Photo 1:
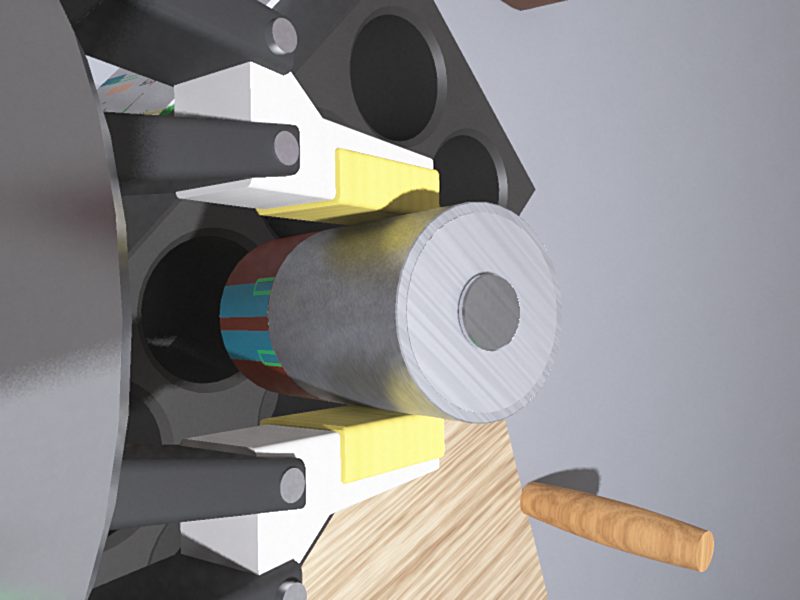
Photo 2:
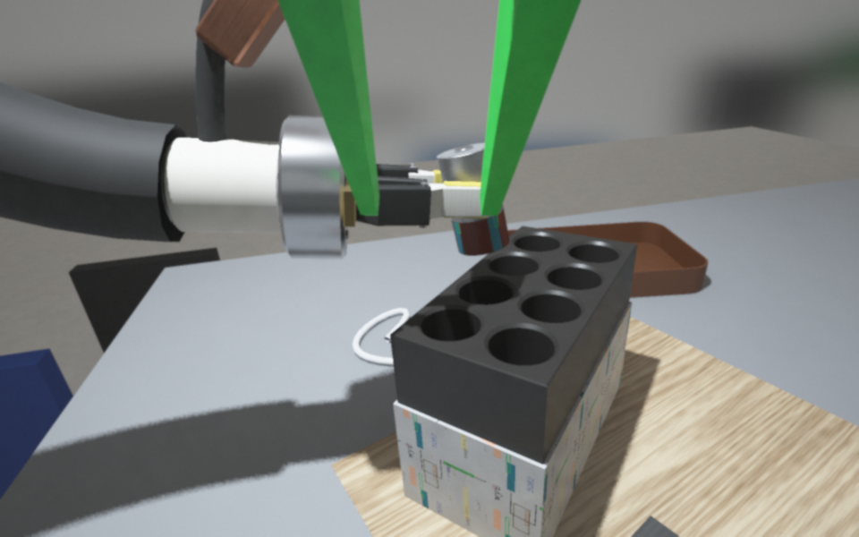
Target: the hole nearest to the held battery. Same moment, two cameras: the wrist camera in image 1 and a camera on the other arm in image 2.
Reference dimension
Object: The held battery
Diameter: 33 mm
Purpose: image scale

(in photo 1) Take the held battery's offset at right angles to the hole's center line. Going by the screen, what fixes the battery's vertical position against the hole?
Bring it lower
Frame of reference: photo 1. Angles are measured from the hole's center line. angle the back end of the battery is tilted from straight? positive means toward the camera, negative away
+10°
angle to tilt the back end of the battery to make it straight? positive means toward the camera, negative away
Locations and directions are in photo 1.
-10°
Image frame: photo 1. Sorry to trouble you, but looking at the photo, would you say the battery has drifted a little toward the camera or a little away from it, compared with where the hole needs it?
toward
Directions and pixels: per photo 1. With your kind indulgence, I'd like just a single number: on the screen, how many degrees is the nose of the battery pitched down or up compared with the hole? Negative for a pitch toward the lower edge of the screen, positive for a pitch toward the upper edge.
-4°
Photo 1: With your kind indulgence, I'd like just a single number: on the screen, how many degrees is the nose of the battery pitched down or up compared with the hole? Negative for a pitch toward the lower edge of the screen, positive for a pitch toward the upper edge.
-4°
